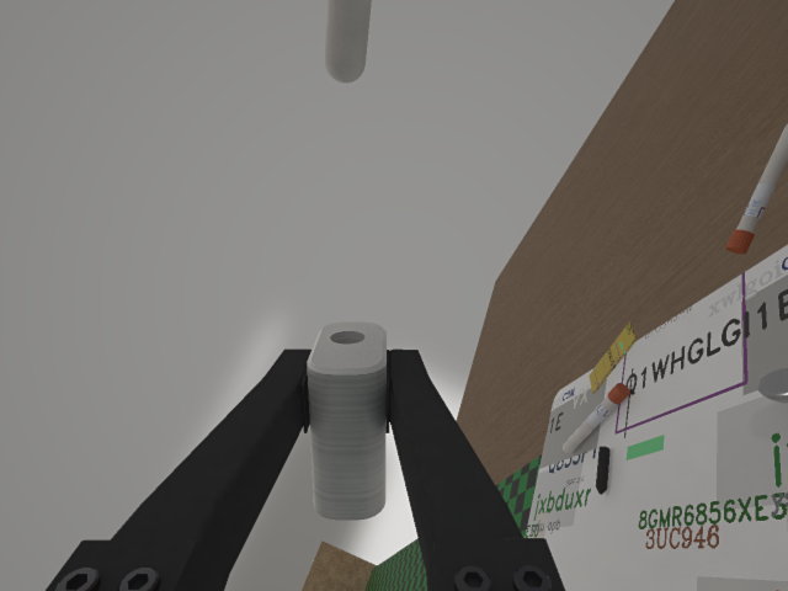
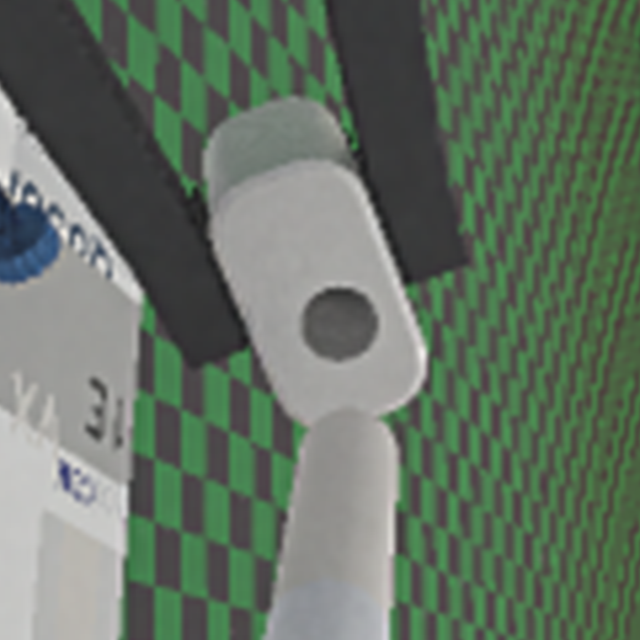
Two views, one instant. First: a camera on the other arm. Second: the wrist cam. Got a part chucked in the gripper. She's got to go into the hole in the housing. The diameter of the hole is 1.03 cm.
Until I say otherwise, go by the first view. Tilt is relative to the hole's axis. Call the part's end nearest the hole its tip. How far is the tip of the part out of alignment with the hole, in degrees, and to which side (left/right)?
6.3 degrees, left

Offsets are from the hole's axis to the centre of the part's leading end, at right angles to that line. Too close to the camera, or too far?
Too close.

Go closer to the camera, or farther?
Farther.
